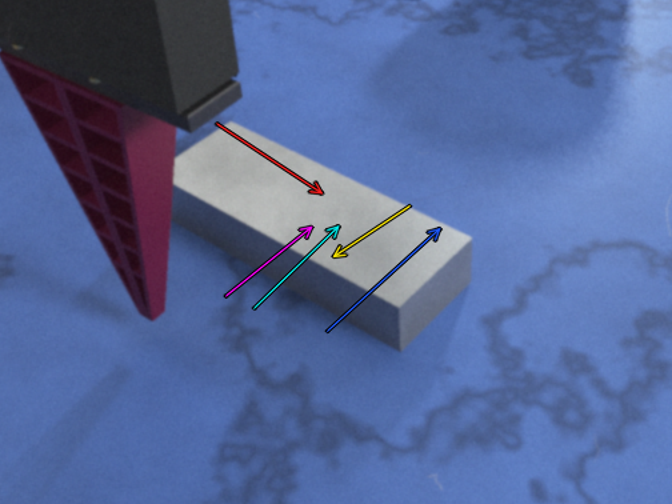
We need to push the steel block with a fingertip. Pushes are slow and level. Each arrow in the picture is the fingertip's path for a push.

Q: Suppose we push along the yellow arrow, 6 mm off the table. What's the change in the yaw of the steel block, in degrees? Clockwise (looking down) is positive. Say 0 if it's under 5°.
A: 19
